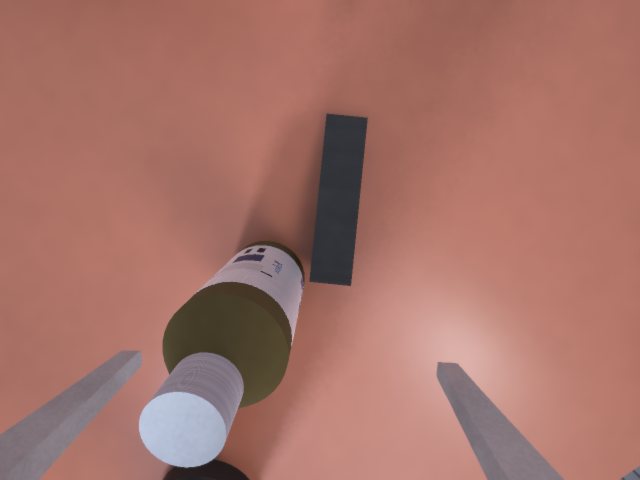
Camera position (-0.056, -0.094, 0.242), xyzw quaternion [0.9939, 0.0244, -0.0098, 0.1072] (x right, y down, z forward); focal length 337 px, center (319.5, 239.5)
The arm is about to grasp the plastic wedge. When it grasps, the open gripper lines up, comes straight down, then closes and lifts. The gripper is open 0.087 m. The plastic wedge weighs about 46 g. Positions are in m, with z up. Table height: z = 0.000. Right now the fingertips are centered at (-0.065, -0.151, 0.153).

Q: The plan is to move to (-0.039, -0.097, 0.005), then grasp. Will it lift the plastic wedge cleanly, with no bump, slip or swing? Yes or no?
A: Yes

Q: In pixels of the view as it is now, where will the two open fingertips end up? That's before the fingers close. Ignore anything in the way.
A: (290, 170) and (417, 173)

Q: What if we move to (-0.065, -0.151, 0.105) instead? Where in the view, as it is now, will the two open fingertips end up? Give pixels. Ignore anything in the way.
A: (201, 296) and (401, 303)
